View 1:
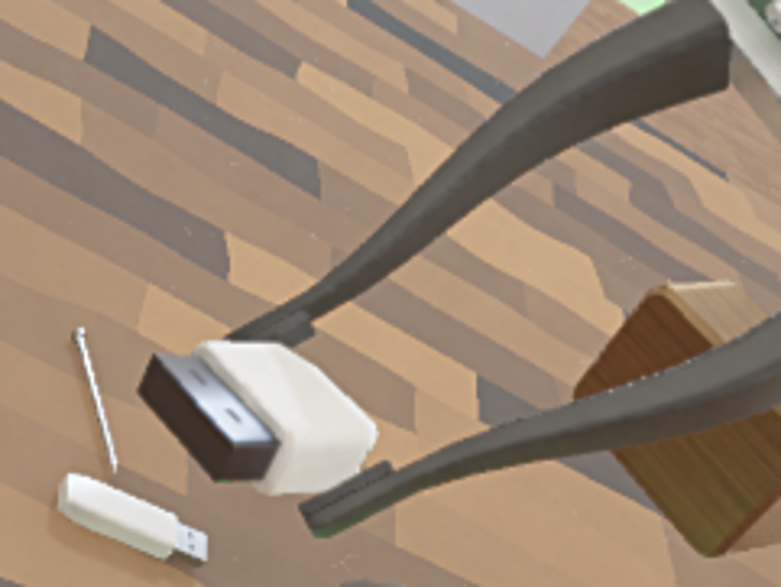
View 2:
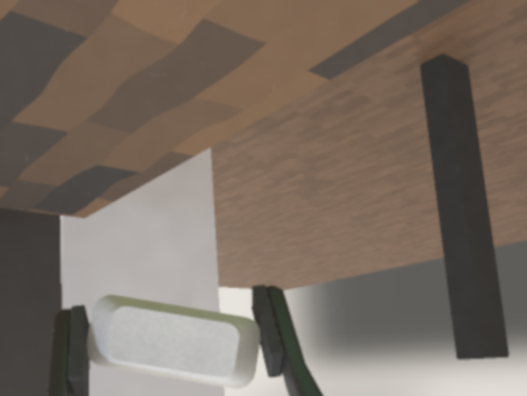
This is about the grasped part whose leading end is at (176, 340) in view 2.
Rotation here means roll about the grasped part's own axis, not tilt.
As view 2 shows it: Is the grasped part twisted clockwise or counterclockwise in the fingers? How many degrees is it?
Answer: Clockwise, 16.0 degrees
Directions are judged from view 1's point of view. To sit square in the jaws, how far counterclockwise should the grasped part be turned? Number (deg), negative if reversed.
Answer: -16.0
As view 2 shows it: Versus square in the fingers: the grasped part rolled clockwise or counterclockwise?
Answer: Clockwise
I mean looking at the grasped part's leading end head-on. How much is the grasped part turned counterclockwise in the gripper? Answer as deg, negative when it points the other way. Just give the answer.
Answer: 16.0
